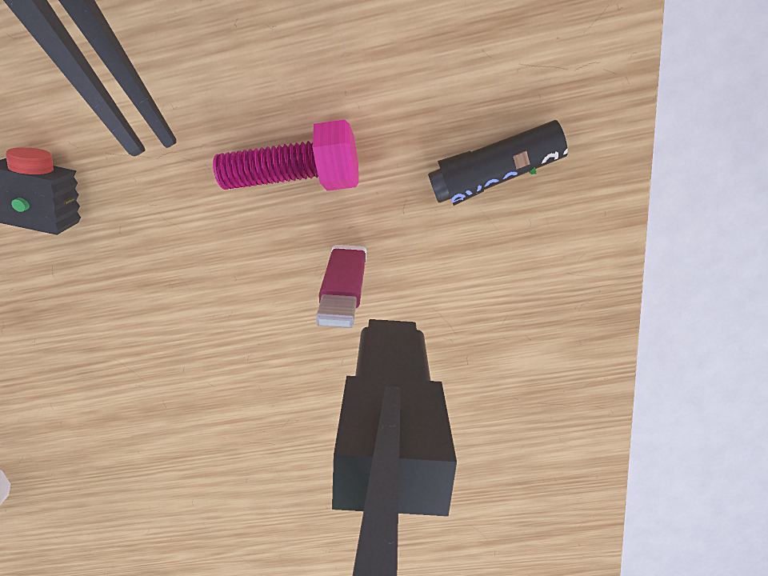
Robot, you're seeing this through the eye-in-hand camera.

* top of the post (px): [334, 323]
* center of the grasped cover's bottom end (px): [391, 330]
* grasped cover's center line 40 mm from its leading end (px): [392, 378]
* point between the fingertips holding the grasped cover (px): [389, 419]
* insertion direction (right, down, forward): [0.02, -0.48, 0.88]
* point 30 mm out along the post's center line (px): [325, 362]
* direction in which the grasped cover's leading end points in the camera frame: [0.01, -0.37, 0.93]
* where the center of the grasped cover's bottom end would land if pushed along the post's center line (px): [391, 325]
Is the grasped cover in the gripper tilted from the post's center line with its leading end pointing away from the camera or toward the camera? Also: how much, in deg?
away, 7°
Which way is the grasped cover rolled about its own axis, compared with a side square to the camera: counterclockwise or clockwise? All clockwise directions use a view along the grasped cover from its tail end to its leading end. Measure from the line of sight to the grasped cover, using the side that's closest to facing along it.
clockwise
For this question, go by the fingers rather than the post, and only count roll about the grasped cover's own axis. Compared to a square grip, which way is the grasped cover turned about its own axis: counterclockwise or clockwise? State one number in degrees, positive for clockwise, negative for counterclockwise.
0
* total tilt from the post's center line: 7°
